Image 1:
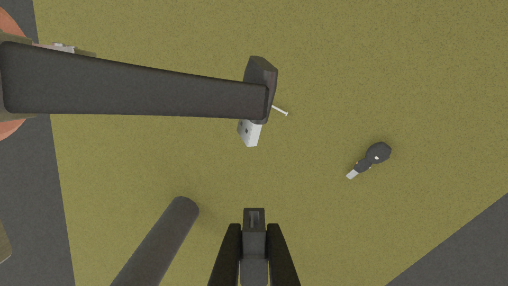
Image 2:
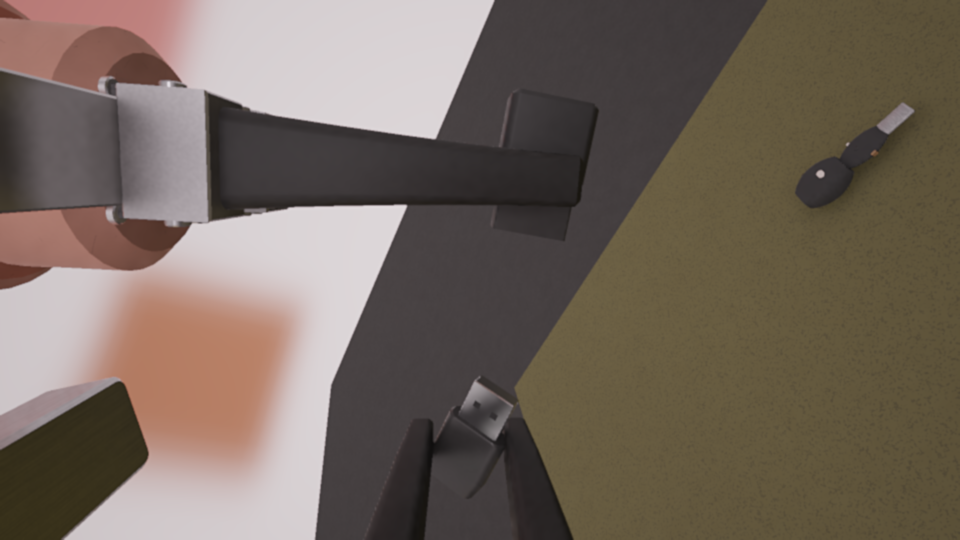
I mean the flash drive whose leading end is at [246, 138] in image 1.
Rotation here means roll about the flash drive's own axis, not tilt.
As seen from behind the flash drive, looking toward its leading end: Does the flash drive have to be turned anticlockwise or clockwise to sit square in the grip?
clockwise

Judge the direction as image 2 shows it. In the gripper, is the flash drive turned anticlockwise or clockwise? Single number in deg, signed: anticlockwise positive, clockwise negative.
-28.1

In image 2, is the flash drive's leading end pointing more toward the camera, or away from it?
toward
